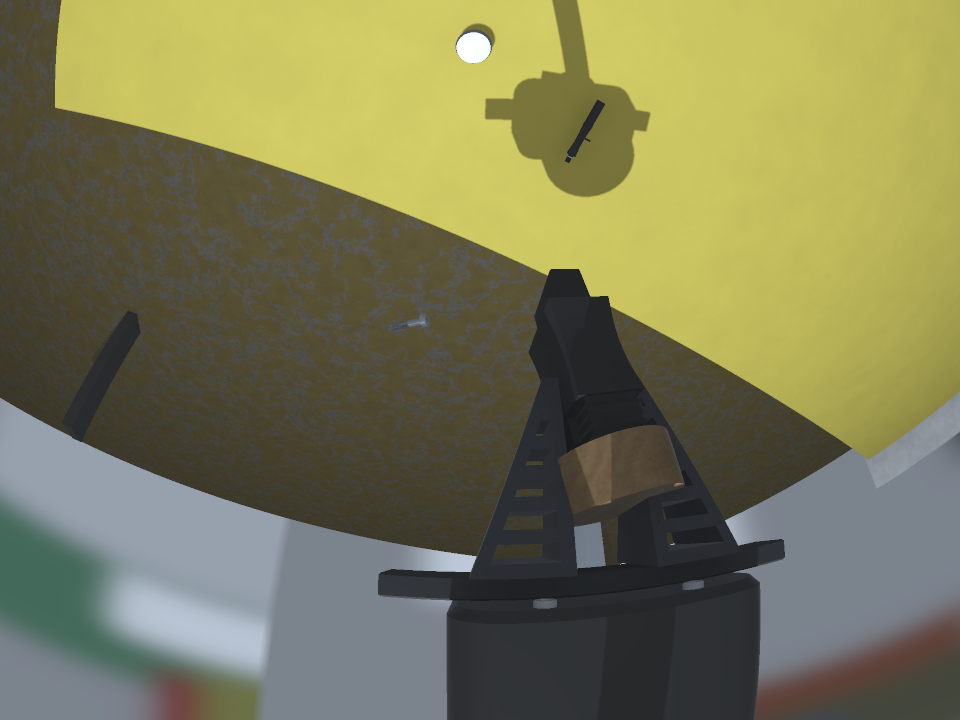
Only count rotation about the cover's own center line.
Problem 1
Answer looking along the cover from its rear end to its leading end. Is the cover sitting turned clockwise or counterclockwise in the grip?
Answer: clockwise
